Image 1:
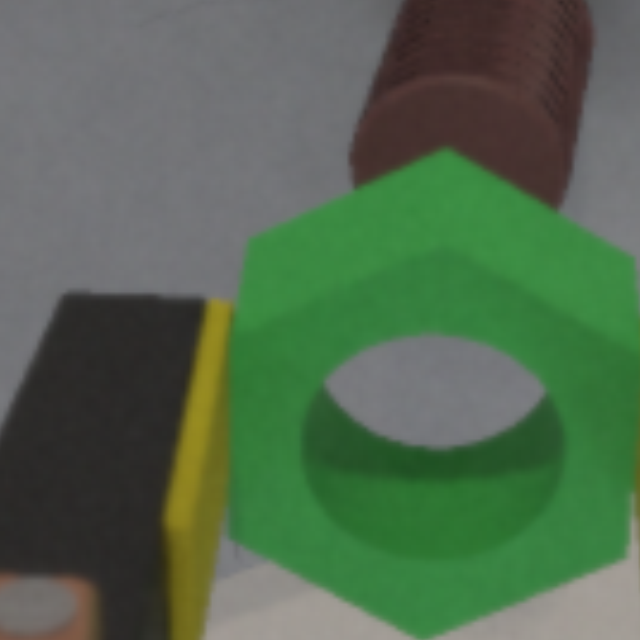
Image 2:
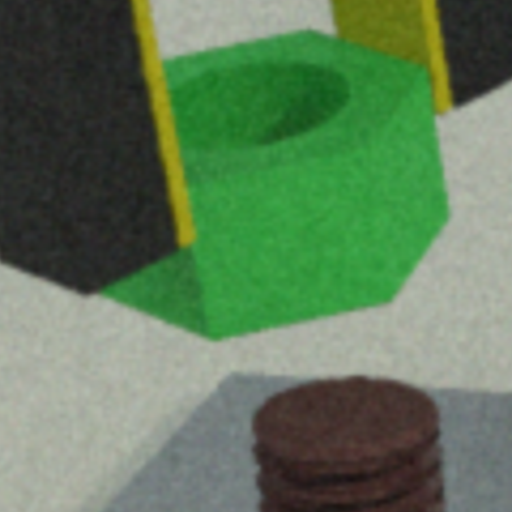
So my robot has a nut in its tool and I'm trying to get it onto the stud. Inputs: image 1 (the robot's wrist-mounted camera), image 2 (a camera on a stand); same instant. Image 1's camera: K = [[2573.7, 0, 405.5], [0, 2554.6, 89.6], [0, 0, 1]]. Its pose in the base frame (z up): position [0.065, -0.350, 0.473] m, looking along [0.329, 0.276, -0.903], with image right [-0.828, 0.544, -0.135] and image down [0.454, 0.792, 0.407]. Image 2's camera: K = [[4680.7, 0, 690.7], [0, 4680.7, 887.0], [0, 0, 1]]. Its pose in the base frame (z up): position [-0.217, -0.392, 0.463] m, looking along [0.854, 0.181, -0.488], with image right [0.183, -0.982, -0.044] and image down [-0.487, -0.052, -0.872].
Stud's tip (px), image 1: [457, 176]
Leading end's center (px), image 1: [436, 342]
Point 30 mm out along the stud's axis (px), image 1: [398, 393]
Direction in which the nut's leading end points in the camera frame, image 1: [0.03, -0.41, 0.91]
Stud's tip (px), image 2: [344, 411]
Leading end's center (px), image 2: [275, 258]
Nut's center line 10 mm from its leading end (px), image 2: [254, 146]
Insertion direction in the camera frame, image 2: [0.04, 0.87, 0.49]
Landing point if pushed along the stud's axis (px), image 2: [287, 390]
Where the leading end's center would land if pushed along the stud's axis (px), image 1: [456, 262]
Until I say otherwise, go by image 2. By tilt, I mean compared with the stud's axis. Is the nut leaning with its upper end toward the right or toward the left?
Its upper end is leaning toward the left.
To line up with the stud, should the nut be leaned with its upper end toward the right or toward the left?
Its upper end should be leaned toward the right.
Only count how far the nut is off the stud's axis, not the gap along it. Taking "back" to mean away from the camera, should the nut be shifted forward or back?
forward
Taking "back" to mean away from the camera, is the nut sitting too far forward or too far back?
too far back
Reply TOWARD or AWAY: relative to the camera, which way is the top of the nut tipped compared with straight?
TOWARD
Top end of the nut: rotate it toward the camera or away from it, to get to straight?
Away
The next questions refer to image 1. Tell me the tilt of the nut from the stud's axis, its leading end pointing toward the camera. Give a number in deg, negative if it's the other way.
-1.4
